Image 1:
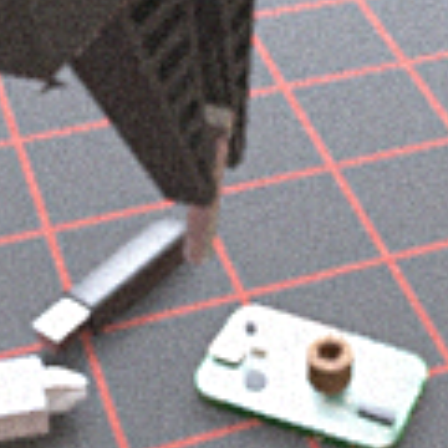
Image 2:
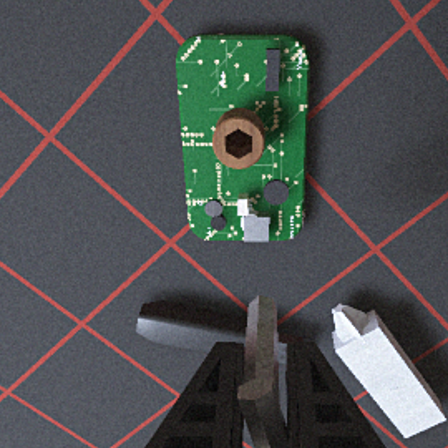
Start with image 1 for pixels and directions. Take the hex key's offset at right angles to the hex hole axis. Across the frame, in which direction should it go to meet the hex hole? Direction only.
right
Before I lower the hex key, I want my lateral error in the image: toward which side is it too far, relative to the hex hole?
The left.
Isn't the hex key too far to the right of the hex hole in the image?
No
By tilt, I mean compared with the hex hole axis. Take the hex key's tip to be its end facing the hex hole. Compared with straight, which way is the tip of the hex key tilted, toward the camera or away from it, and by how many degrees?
Away from the camera, 4°
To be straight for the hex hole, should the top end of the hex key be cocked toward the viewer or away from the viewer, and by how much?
Away from the viewer, 4°
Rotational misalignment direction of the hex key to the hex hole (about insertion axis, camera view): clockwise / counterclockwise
counterclockwise
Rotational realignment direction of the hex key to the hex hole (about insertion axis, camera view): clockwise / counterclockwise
clockwise
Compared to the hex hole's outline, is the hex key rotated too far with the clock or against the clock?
against
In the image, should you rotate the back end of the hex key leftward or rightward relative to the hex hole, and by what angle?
Leftward, 8°
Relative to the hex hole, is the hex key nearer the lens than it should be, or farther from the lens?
Farther
